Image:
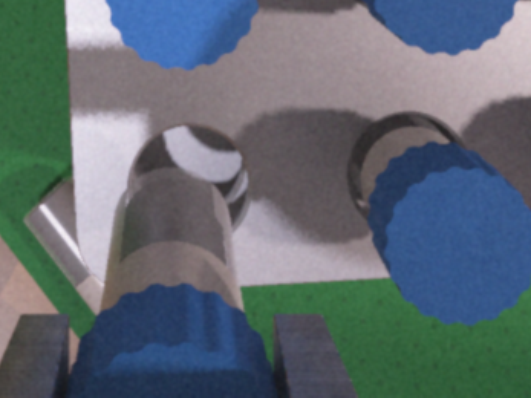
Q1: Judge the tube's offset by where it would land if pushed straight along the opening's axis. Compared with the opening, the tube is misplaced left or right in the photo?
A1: Left

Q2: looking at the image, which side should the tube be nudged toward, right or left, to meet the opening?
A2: right

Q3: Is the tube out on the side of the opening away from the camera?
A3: No

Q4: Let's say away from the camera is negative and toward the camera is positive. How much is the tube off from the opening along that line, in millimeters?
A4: +2.0 mm

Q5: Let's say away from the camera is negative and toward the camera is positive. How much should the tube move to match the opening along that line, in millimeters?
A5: -2.0 mm

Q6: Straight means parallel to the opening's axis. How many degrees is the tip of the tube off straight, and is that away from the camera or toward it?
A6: 2°, toward the camera

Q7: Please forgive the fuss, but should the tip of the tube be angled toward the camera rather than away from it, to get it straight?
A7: No
